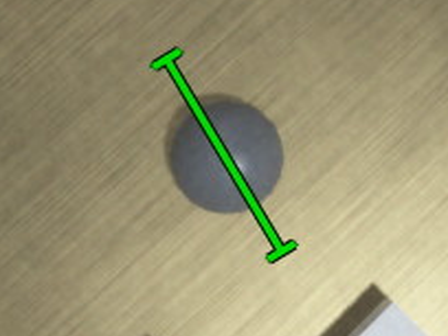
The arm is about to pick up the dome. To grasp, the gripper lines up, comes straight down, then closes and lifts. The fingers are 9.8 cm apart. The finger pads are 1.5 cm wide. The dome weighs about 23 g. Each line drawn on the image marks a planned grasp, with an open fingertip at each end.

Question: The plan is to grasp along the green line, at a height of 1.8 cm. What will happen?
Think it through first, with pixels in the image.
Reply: Open fingertips: (166, 59) and (281, 251)
Way in: clear.
The fingers overlap it by 0.9 cm from their tips.
They meet a corner or a slope.
That's too steep for friction to hold.
Answer: It slips out of the fingers as they lift.
